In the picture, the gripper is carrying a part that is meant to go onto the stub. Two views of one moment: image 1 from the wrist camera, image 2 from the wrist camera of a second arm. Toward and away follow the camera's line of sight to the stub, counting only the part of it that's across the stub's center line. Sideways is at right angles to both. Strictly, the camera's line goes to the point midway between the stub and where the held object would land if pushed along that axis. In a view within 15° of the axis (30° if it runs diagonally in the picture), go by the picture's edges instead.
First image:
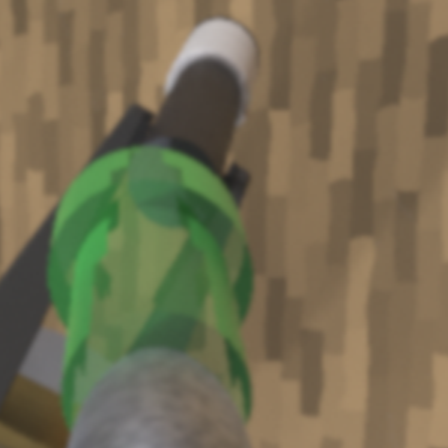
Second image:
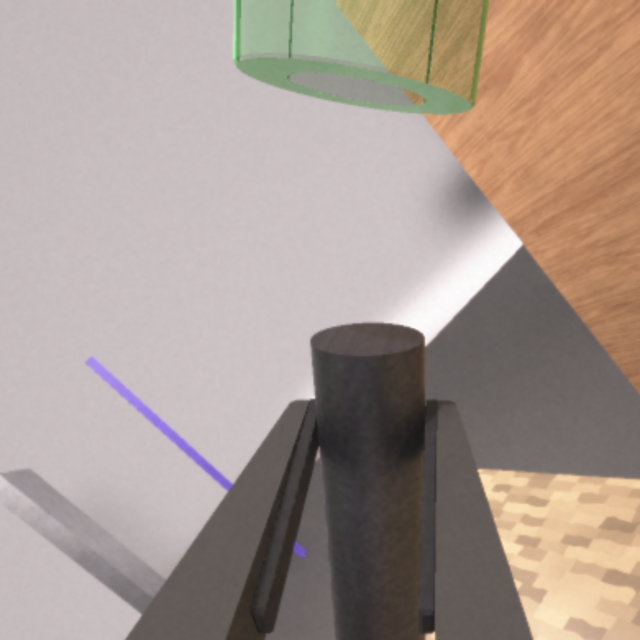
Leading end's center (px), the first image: [150, 243]
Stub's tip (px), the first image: [173, 183]
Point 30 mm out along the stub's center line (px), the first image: [147, 249]
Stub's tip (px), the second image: [368, 337]
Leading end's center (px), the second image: [358, 90]
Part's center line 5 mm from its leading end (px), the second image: [362, 36]
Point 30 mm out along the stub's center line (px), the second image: [356, 60]
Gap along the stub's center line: 27 mm
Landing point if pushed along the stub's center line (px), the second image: [369, 337]
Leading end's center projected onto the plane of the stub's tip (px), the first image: [173, 184]

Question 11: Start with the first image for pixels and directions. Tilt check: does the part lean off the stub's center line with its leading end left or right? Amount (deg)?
8° left

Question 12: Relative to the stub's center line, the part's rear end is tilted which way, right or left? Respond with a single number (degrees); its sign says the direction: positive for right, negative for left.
8
